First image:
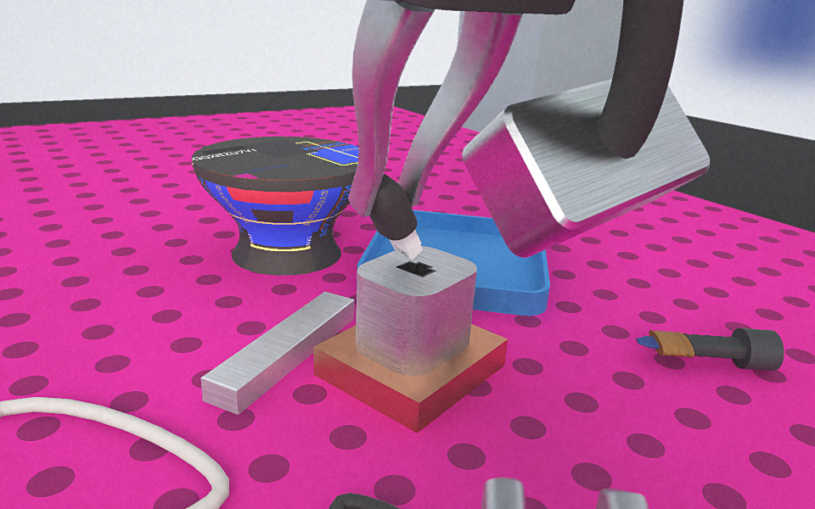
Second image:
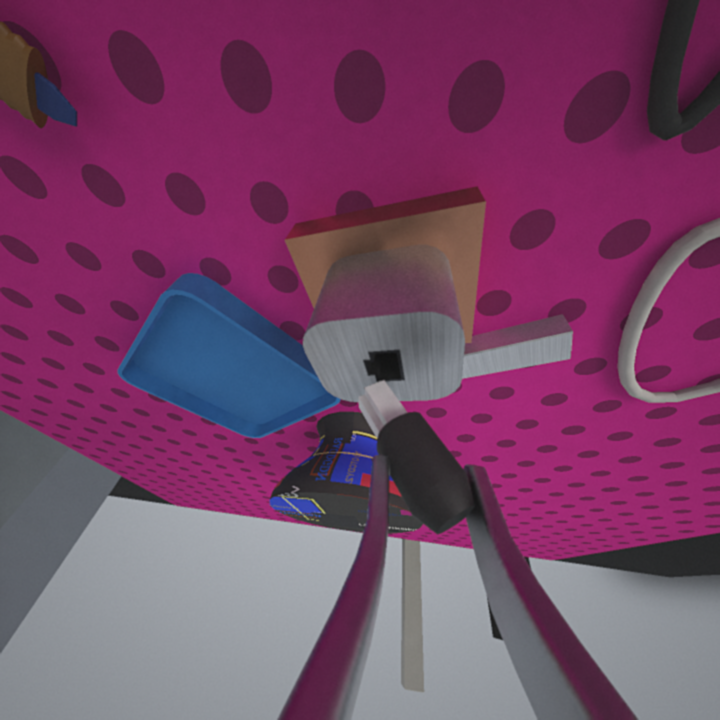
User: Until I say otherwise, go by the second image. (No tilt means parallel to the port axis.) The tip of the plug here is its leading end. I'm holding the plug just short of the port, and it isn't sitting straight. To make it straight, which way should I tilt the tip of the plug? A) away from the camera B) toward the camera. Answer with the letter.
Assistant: B
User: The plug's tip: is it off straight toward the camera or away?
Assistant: Away, by 6°.
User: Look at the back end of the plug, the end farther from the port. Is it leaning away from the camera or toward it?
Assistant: Toward it
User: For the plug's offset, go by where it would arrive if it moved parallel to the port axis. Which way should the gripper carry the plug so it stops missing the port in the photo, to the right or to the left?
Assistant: It should carry it to the right.
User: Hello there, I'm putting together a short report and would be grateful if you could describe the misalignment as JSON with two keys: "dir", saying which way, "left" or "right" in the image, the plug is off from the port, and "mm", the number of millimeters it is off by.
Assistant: {"dir": "left", "mm": 3.4}
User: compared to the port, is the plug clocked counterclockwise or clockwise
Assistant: clockwise
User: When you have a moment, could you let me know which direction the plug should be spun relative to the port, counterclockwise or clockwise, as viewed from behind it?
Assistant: Counterclockwise
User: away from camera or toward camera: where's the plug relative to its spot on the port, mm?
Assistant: away from camera, 9.5 mm
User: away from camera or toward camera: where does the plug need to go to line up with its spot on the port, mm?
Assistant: toward camera, 9.5 mm
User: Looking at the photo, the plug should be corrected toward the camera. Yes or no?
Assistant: Yes
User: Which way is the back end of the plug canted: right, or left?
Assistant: It's canted right.
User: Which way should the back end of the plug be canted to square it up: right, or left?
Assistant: It should be canted left.
